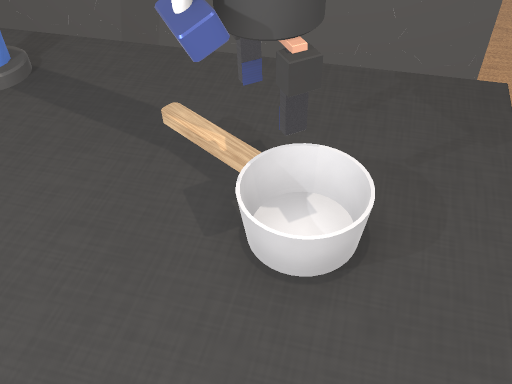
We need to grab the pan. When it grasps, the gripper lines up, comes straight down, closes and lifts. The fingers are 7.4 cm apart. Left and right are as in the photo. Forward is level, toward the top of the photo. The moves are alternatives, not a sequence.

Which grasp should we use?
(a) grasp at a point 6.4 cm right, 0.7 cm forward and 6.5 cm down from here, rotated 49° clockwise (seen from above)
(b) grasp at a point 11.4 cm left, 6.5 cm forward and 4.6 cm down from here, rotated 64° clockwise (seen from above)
(a)
